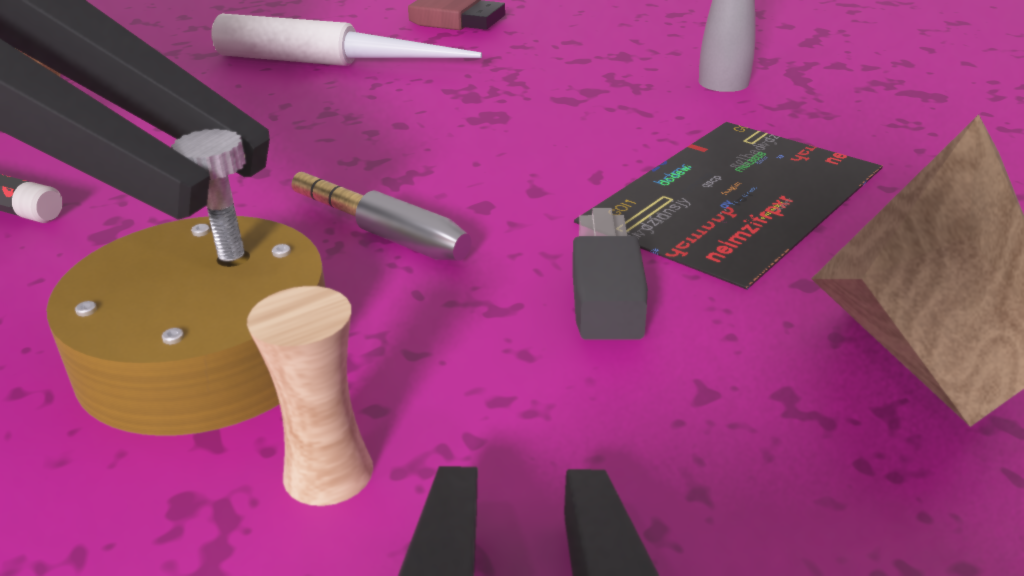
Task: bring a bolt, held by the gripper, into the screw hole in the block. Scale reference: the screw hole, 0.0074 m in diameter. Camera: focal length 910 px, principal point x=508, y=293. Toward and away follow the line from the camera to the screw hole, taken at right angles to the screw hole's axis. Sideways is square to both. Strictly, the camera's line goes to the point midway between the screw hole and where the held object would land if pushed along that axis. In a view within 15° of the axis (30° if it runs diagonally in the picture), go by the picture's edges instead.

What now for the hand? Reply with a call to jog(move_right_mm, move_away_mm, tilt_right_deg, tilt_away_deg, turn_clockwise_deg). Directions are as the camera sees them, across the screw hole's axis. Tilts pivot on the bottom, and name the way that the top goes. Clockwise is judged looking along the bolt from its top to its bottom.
jog(0.3, 0.2, 0, 0, 0)
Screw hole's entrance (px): x=233, y=258
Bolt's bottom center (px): x=231, y=254
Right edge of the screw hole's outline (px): x=249, y=254
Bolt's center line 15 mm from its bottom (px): x=218, y=196
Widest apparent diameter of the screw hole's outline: 34 px
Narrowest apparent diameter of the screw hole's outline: 16 px
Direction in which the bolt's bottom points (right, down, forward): [0.02, 0.83, 0.56]
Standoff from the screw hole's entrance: 1.1 mm
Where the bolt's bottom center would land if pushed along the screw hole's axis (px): x=232, y=258
